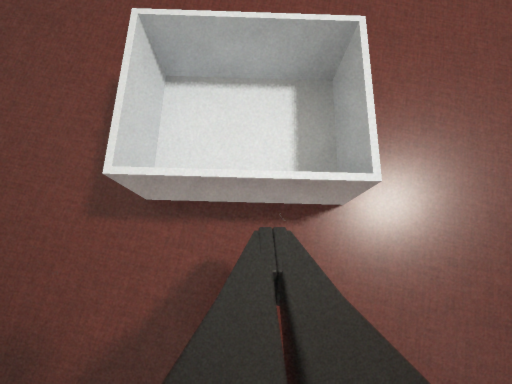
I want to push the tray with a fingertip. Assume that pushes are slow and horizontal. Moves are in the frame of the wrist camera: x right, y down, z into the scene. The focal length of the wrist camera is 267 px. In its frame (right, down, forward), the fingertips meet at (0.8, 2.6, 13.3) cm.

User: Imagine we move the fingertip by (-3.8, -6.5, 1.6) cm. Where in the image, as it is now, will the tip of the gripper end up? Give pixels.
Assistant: (201, 120)

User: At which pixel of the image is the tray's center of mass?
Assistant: (247, 120)

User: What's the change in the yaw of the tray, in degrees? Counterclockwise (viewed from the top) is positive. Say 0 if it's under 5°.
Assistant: -22

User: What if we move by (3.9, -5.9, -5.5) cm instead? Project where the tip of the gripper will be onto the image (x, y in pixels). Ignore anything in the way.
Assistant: (414, 78)

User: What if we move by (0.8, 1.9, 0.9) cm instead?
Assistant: (285, 274)

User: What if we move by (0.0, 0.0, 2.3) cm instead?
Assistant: (269, 235)

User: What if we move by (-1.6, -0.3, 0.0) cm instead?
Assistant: (239, 236)
